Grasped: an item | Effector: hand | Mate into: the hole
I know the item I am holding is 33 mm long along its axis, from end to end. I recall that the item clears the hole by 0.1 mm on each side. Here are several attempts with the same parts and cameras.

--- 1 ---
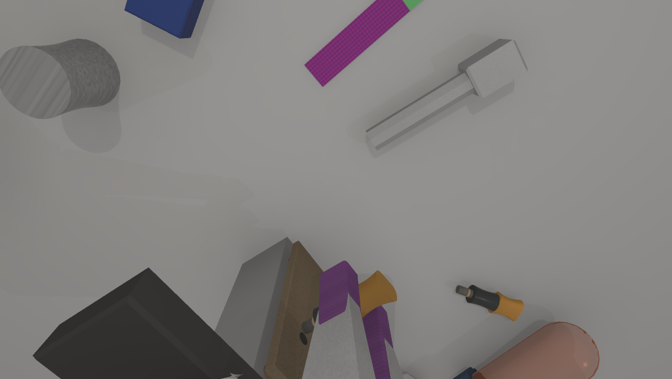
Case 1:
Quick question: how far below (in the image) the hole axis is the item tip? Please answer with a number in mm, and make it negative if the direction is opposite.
-2.7
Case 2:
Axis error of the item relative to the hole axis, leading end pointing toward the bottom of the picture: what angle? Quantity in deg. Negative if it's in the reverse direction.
-1

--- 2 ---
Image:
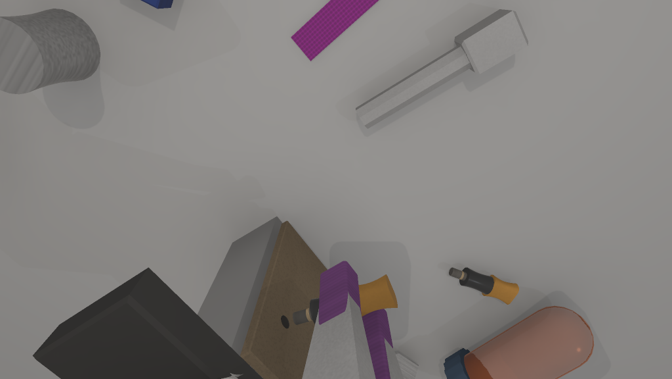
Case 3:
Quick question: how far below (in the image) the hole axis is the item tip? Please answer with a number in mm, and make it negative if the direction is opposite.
0.5
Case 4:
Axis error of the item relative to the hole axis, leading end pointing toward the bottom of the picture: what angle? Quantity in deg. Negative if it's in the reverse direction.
-10

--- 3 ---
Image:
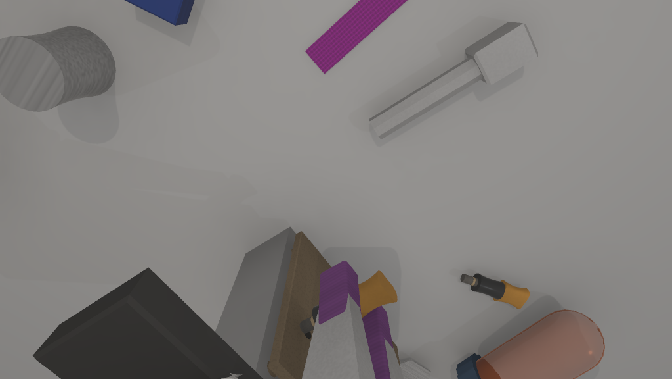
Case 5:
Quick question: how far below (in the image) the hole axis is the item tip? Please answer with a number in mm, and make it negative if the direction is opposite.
-2.0
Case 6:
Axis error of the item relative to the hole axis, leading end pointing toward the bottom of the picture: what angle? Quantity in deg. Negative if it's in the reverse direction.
-2

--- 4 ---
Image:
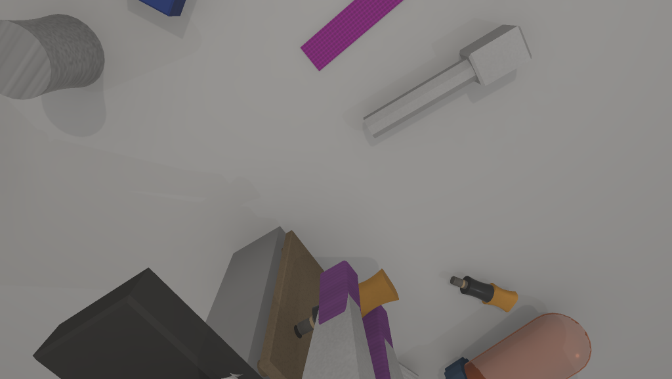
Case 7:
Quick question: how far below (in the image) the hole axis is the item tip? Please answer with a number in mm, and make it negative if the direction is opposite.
-0.4
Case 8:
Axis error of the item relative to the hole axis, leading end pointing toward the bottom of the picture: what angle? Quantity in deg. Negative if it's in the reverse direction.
-1

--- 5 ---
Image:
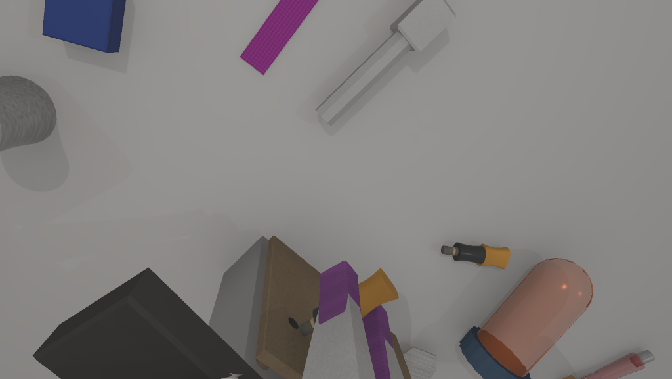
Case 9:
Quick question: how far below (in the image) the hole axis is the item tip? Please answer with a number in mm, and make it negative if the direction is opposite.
3.8
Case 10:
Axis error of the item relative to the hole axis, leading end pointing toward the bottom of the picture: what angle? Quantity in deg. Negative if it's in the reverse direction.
-13

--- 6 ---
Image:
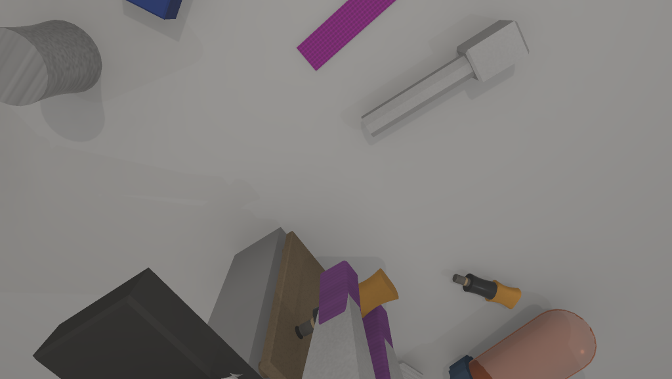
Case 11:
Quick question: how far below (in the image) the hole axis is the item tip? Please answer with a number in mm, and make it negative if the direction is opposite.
0.0
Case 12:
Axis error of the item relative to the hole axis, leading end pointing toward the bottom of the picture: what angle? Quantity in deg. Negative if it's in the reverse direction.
0

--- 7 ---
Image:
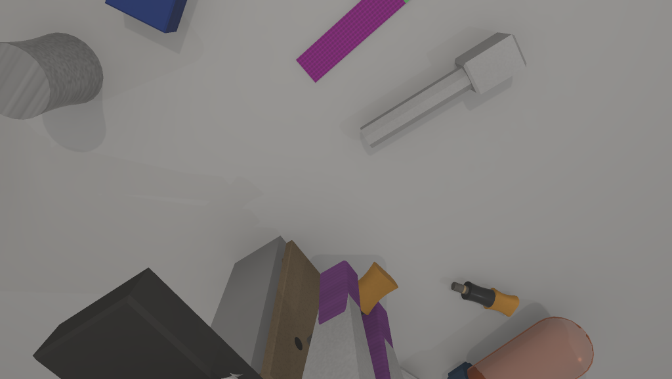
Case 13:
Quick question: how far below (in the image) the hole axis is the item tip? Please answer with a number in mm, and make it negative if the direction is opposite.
1.8
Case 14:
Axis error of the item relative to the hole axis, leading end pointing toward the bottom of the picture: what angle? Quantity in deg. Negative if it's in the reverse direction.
13
